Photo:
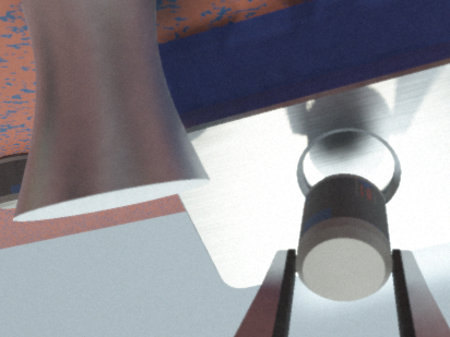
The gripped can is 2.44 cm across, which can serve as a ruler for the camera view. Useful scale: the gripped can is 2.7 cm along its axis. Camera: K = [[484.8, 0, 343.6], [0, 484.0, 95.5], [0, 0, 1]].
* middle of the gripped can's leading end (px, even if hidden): (344, 204)
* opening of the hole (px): (348, 175)
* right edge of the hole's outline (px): (395, 174)
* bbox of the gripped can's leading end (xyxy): [310, 175, 378, 231]
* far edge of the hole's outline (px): (349, 212)
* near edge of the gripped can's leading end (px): (344, 175)
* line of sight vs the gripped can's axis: 36°
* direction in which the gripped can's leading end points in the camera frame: [0.01, -0.40, 0.91]
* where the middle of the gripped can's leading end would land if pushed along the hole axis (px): (344, 186)

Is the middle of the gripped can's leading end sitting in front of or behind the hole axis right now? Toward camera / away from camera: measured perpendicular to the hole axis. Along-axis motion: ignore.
behind

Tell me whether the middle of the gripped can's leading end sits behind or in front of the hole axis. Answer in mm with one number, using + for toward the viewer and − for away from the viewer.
-4.1

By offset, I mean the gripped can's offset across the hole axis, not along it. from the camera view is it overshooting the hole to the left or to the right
to the left

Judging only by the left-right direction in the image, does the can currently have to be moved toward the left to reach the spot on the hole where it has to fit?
No

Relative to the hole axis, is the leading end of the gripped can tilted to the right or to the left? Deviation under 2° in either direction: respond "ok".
ok
